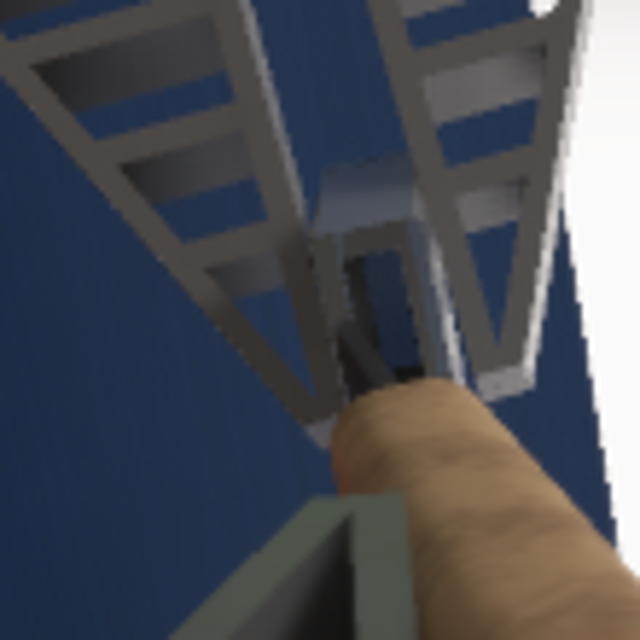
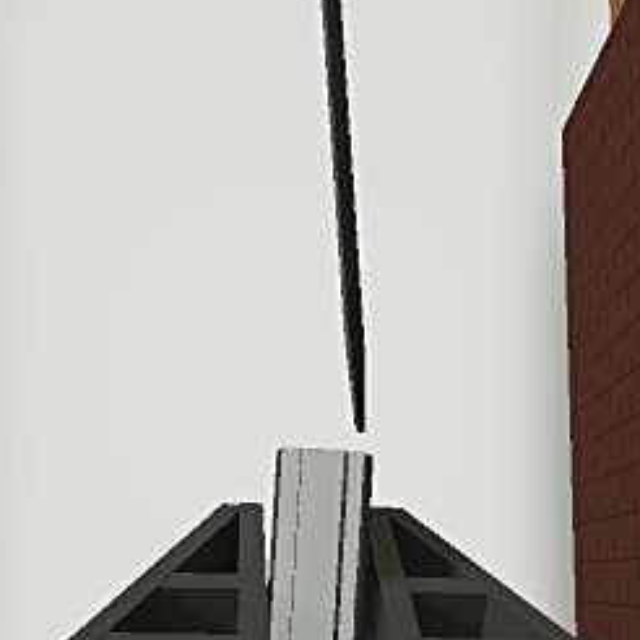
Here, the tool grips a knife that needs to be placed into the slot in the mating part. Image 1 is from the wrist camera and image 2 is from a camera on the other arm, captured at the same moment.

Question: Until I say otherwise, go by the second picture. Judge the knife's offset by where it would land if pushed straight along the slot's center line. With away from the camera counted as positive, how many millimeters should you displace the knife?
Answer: -1.6 mm

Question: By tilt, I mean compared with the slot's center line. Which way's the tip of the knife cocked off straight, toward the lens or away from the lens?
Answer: Away

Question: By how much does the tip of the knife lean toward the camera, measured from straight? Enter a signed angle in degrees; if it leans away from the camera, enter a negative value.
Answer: -4°

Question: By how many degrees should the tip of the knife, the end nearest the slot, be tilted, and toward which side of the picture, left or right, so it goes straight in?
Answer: 7° to the left

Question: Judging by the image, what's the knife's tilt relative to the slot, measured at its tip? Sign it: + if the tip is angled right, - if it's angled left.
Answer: 7°

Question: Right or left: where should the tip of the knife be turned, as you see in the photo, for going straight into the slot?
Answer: left

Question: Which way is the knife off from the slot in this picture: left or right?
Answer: right
